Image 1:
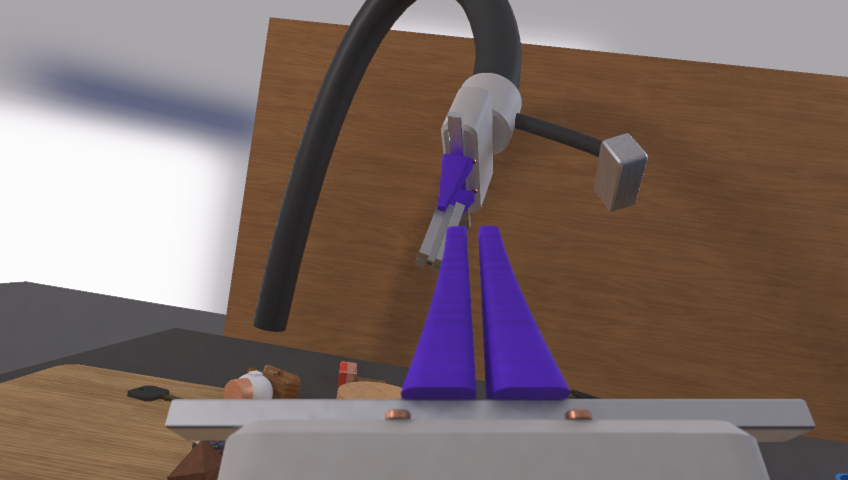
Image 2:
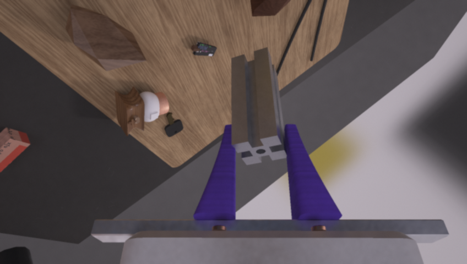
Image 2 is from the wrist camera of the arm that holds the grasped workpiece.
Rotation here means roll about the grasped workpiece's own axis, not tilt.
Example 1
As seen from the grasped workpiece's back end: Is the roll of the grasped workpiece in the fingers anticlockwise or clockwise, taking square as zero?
anticlockwise
